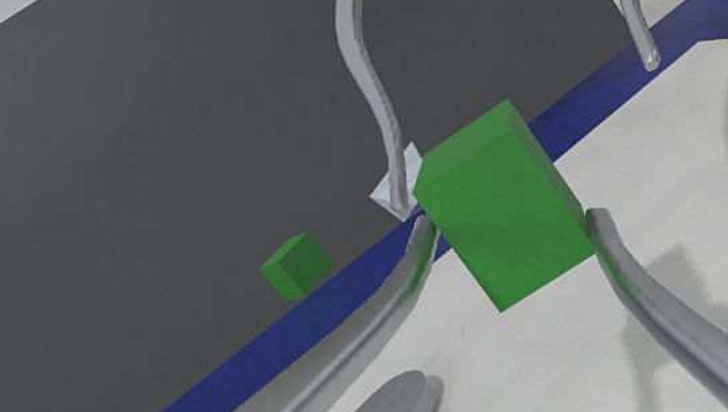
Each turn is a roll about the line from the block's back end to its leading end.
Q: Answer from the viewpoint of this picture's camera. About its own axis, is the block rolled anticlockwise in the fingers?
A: Yes

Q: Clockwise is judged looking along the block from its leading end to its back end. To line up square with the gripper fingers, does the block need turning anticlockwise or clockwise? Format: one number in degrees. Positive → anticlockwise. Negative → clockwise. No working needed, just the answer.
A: 32

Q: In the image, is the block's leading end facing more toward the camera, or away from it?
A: Away

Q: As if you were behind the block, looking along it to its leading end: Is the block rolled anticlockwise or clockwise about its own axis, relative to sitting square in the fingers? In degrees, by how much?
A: 32° anticlockwise

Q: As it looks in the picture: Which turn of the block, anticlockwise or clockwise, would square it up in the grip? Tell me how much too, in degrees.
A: 32° clockwise
